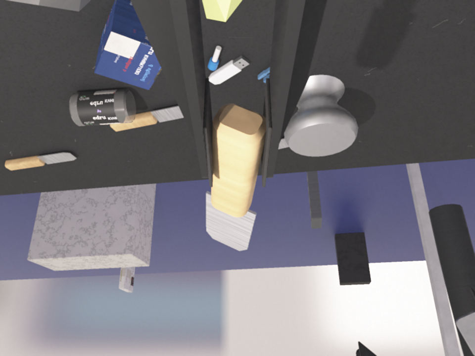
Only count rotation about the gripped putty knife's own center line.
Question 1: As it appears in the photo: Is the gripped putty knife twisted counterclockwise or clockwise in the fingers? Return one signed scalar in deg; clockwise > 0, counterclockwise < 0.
25
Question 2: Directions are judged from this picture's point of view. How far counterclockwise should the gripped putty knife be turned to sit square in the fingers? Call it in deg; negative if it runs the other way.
25
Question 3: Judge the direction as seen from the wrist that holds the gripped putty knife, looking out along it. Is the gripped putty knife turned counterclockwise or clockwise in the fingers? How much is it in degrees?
Clockwise, 25°
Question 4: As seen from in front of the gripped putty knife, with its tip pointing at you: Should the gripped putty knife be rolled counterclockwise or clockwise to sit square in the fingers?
Clockwise
